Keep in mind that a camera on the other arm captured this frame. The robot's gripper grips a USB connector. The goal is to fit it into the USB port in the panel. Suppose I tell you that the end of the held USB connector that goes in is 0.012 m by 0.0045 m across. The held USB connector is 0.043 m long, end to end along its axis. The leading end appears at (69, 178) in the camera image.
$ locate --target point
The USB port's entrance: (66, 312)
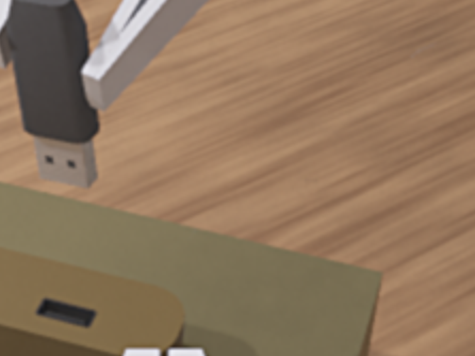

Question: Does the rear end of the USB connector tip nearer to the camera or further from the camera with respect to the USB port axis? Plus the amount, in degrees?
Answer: Further, 6 degrees
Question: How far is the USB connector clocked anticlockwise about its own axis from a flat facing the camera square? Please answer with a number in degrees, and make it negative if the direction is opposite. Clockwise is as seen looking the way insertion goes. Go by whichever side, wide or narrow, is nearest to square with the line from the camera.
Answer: -34
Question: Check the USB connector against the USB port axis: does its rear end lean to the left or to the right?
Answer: Left
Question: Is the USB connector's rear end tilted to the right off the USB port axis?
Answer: No
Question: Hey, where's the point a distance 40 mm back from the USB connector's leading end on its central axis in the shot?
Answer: (43, 9)
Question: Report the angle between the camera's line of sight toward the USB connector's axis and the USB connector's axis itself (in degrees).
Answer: 57 degrees
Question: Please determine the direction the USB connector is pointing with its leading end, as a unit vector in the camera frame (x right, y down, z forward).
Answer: [0.09, 0.82, 0.56]
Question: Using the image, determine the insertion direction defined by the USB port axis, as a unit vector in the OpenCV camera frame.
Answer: [-0.03, 0.77, 0.64]
